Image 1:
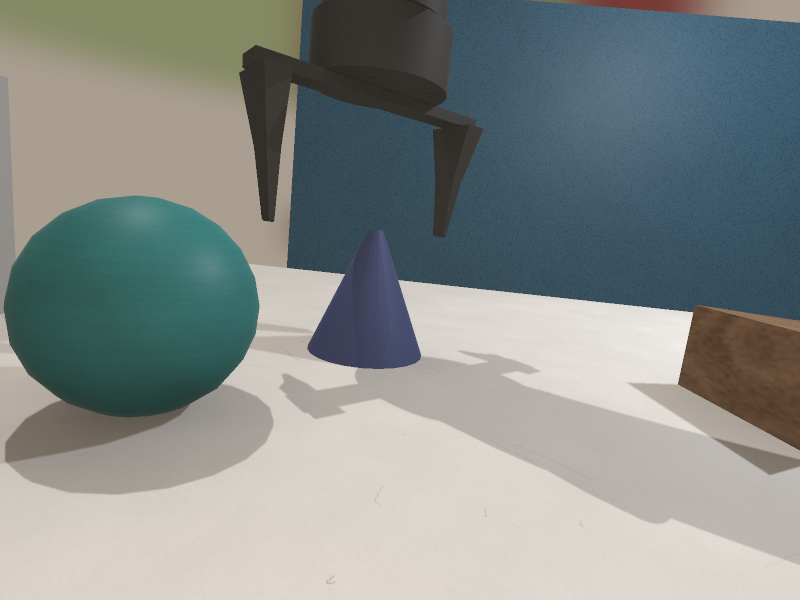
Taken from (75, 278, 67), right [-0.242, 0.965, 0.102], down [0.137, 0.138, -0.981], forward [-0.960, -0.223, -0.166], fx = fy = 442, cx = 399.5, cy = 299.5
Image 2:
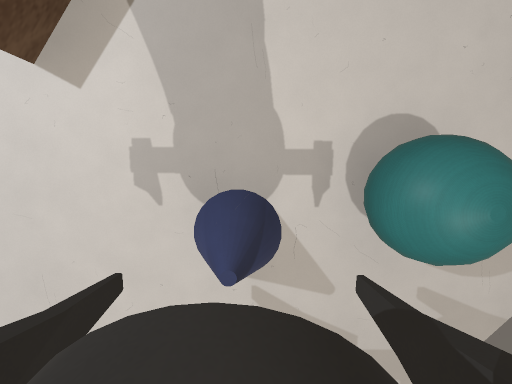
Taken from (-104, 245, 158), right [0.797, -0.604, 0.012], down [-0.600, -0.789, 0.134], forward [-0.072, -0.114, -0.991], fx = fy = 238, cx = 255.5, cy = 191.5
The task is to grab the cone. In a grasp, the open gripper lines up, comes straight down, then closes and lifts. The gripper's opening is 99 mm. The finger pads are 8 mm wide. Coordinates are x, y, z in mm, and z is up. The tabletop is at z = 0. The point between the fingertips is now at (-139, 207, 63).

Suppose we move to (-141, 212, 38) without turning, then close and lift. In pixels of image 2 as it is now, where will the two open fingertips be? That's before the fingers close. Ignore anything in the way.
(140, 252) and (329, 254)

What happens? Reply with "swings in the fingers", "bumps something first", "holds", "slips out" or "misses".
holds

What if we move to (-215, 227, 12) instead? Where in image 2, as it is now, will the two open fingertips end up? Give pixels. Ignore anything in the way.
(55, 285) and (209, 286)
